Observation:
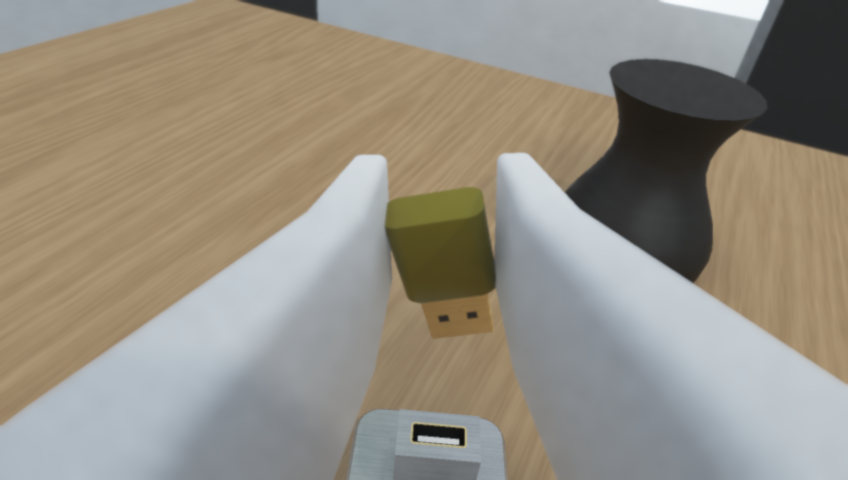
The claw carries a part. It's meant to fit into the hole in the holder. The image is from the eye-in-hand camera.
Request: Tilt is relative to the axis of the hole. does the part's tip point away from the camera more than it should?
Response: yes
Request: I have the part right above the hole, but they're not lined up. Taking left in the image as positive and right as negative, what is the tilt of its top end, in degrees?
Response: 15.5°
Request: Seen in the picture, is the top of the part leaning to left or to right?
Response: left
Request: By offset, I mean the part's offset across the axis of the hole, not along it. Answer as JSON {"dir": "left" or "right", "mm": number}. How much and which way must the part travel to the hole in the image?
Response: {"dir": "left", "mm": 1.0}
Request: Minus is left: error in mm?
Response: 1.0 mm
